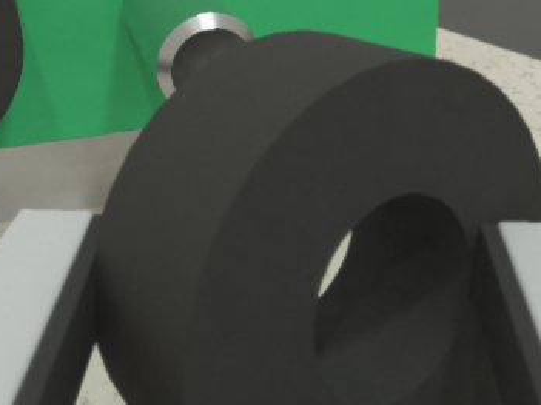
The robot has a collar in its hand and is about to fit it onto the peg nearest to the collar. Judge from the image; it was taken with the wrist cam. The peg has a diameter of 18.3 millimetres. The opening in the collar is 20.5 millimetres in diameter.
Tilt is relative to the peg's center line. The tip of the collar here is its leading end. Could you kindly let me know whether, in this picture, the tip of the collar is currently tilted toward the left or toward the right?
The tip is tilted toward the left.
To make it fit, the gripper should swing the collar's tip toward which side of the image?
Right
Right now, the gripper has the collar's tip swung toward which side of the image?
Left
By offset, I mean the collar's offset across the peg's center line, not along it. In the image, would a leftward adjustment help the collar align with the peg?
No
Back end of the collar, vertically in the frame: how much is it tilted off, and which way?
7°, up
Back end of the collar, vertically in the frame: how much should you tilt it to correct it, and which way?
7°, down
